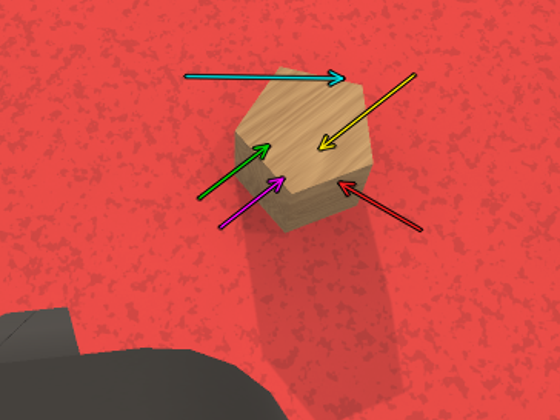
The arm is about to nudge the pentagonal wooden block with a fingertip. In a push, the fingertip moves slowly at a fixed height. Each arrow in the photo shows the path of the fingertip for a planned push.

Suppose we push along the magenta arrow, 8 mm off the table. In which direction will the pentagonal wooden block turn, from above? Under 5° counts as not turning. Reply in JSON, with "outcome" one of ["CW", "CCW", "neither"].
{"outcome": "neither"}

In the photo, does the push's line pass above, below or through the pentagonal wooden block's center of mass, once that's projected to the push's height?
Through it

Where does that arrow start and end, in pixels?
From [220, 227] to [282, 178]
